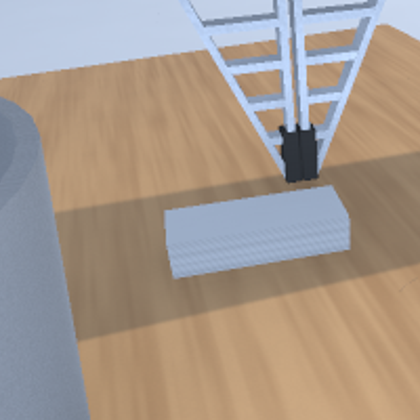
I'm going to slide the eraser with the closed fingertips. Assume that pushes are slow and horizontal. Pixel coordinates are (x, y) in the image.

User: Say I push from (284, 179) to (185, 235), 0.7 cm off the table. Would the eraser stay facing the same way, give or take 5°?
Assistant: No

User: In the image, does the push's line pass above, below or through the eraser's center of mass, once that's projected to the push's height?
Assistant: Above it

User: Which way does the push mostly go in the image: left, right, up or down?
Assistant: left
